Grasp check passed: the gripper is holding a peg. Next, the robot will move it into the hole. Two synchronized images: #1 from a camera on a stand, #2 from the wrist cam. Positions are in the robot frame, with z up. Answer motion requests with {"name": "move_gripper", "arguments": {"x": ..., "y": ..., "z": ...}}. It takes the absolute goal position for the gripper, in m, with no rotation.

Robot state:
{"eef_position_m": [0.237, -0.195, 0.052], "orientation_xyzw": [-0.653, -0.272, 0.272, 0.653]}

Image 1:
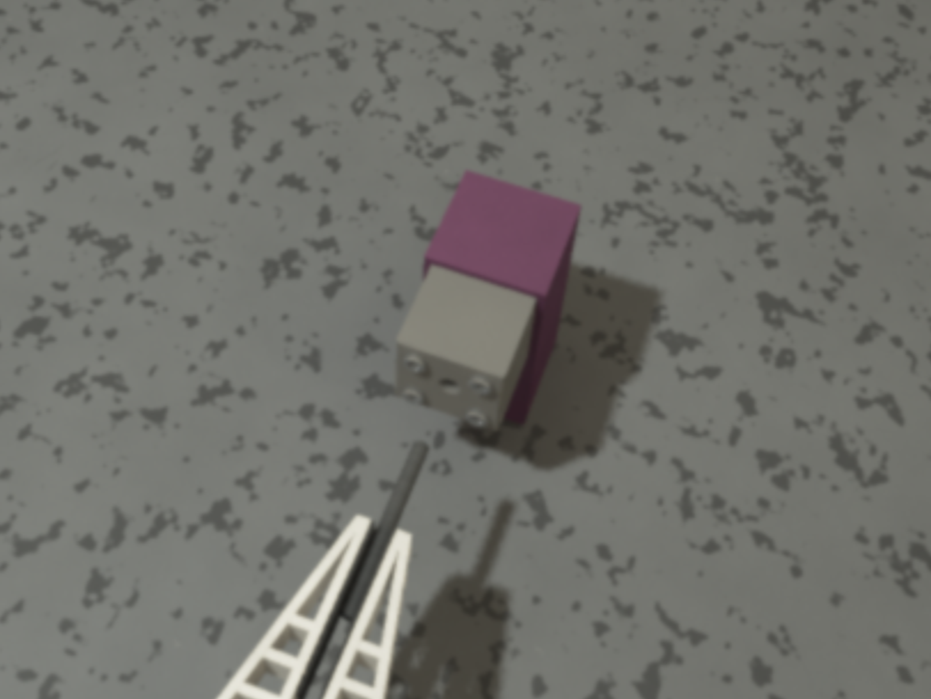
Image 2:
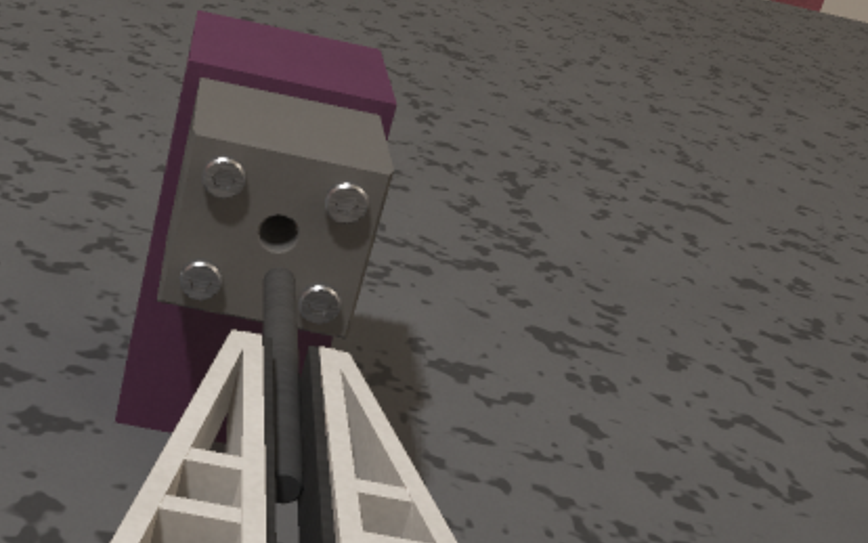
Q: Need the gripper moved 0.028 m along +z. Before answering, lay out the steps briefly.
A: Now at [0.237, -0.195, 0.052]
Move by [0.000, 0.000, 0.028]
x: 0.237 + 0.000 = 0.237
y: -0.195 + 0.000 = -0.195
z: 0.052 + 0.028 = 0.080
Answer: {"name": "move_gripper", "arguments": {"x": 0.237, "y": -0.195, "z": 0.080}}
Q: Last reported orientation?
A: [-0.653, -0.272, 0.272, 0.653]
